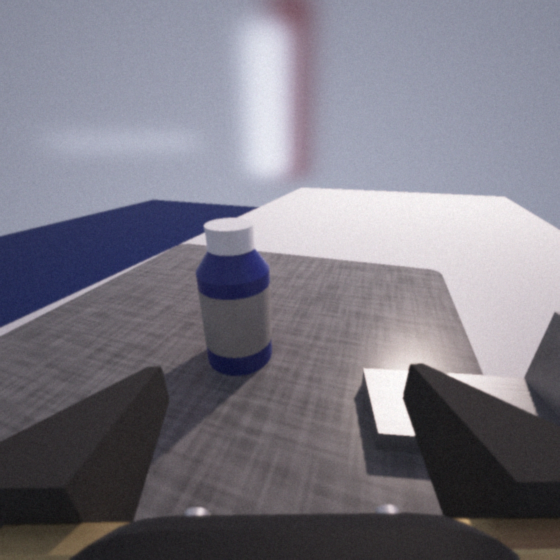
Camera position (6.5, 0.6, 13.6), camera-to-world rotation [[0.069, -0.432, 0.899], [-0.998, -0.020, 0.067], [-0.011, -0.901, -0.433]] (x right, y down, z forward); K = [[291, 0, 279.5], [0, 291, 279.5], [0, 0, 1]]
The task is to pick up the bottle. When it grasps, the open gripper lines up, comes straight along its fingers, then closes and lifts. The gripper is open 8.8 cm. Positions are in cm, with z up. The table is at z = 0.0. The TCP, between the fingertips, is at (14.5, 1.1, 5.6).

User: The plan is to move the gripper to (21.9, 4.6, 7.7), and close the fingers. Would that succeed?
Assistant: No
